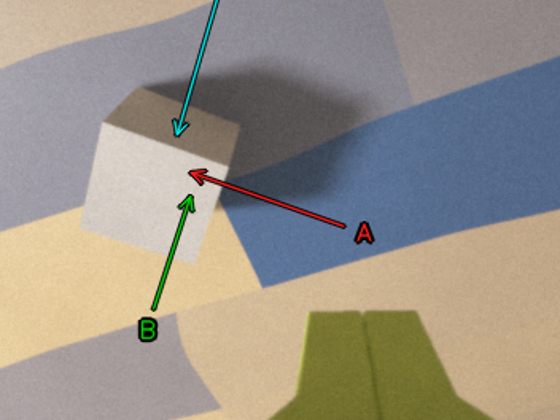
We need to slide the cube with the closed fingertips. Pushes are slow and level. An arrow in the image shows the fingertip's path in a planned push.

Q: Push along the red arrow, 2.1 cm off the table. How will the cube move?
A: It slides, and turns counterclockwise by about 25° (seen from above).

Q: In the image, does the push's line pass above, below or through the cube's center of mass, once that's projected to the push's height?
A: Above it

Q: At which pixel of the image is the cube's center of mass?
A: (165, 173)

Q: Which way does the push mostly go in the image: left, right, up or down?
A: left

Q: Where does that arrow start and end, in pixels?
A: From (343, 226) to (191, 172)
